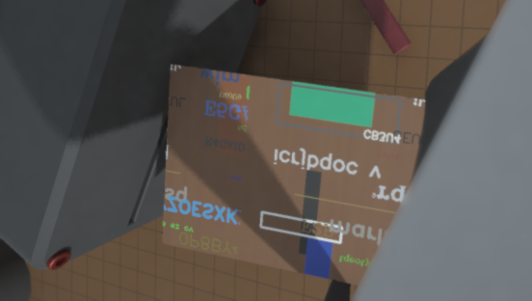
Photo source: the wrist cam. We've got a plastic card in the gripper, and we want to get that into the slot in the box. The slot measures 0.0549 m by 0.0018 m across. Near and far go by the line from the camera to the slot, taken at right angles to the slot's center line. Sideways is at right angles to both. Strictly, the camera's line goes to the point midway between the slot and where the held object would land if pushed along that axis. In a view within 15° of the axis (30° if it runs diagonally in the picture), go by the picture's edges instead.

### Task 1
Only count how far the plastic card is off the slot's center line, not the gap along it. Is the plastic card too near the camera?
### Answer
Yes
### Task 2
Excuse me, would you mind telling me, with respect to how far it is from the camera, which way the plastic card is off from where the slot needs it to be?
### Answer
Too near the camera
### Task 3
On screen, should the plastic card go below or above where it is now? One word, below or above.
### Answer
below
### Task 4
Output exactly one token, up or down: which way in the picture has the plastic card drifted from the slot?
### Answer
up
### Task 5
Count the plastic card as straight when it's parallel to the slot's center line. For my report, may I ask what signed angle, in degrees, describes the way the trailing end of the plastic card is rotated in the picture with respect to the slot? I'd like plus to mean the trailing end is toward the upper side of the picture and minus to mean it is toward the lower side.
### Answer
+20.0°
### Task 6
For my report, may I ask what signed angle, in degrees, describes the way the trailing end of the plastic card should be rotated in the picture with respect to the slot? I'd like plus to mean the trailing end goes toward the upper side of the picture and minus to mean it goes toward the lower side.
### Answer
-20.0°
